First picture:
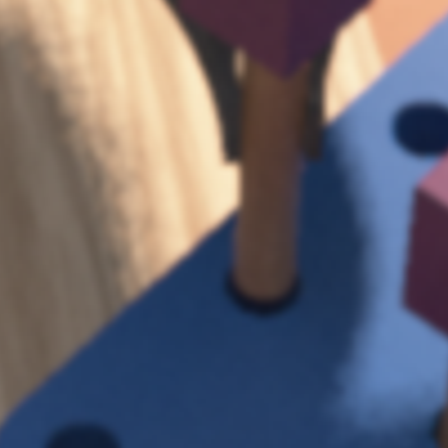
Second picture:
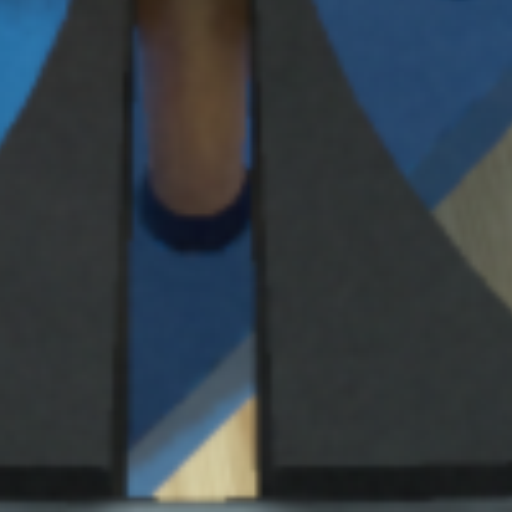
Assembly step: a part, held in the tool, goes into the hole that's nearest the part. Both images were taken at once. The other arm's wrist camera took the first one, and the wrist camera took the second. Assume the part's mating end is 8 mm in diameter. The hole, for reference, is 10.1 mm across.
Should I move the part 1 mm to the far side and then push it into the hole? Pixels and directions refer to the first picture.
Yes. It's already straight, so go ahead.
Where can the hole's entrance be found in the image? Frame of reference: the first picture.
(264, 283)
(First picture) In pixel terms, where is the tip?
(264, 277)
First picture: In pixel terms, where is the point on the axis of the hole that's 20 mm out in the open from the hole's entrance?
(266, 195)
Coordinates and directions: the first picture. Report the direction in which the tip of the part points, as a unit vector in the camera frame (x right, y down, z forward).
[-0.01, 0.57, 0.82]
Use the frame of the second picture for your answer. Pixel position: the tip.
(196, 176)
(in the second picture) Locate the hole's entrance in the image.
(196, 199)
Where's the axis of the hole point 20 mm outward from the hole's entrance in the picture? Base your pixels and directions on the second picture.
(197, 103)
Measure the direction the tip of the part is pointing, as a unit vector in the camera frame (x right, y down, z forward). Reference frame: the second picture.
[0.01, 0.47, 0.88]
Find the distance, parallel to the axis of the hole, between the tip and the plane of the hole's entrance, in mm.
3 mm
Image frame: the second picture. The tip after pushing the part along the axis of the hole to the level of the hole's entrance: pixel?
(196, 189)
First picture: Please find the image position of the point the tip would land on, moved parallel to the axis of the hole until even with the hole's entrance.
(264, 289)
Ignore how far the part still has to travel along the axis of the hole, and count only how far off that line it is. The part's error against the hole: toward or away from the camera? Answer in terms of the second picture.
Away
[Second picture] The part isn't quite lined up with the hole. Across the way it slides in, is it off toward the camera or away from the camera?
away
